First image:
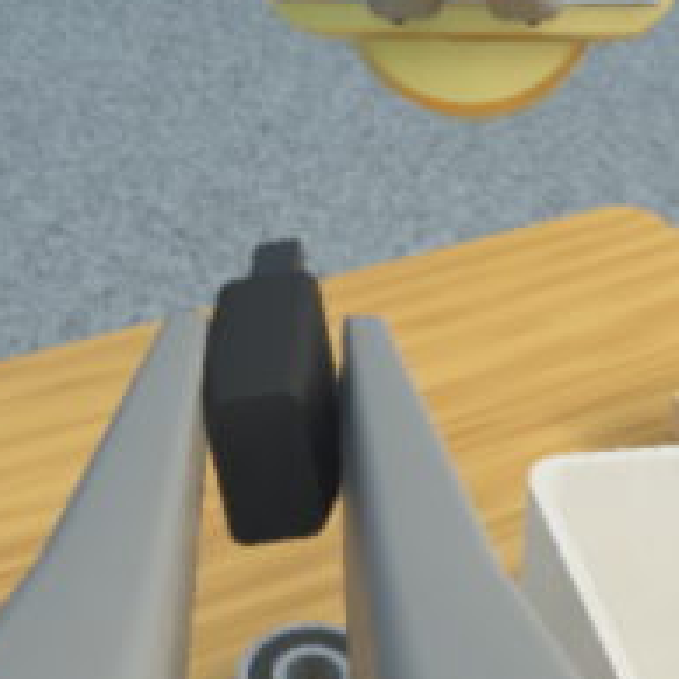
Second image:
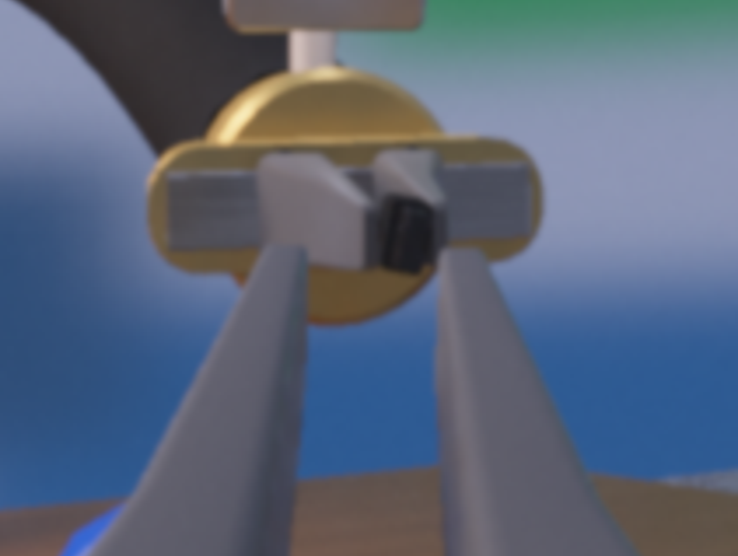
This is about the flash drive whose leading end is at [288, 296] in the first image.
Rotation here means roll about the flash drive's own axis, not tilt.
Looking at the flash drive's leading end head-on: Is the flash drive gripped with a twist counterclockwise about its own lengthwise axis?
No
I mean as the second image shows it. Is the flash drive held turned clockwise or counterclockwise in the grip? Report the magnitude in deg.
Clockwise, 12°
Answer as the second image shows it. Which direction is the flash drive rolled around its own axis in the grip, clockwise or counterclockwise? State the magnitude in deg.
Clockwise, 12°
